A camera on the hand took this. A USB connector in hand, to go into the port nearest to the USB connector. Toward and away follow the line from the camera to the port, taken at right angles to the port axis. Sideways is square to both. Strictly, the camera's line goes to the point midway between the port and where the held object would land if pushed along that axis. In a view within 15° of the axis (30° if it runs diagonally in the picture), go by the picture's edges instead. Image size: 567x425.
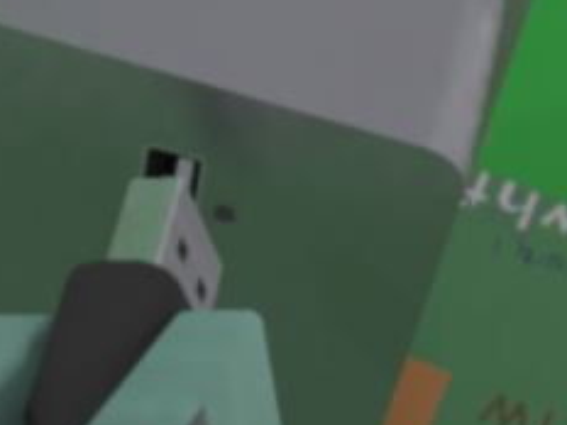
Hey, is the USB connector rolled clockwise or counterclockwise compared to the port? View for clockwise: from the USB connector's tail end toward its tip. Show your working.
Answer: Across its tip, its midline runs from (152, 224) to (204, 222)
Matched to the port, that would run from (151, 217) to (205, 228)
So it's rolled about 23° counterclockwise
Answer: counterclockwise
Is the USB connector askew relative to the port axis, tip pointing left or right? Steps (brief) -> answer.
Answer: Tip at (178, 223)
10 mm back along its center line: (155, 310)
If it were straight, that would be at (146, 308)
The difference has a component of 9.1 px right
At about 12.68 px/mm, that's 9.1 / 12.68 = 0.7 mm
Its tail end leans asin(0.7 / 10) = 4° that way, so its tip points left
Answer: left
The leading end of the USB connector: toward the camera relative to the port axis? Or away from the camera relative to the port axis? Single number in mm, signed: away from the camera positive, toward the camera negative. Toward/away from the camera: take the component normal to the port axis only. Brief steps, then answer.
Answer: Tip at (178, 223), port at (168, 197)
Gap along the axis ≈ 7.8 mm
Pushed straight in, it lands at (201, 162)
Its miss has a component of 43.8 px toward the camera
Scale that way ≈ 7.16 px/mm
Offset = 43.8 / 7.16 = 6.1 mm
Answer: -6.1
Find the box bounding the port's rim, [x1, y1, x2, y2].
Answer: [136, 145, 202, 245]
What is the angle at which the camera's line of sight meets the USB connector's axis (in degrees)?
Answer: 49 deg
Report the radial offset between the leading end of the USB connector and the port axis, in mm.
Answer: 6.3 mm
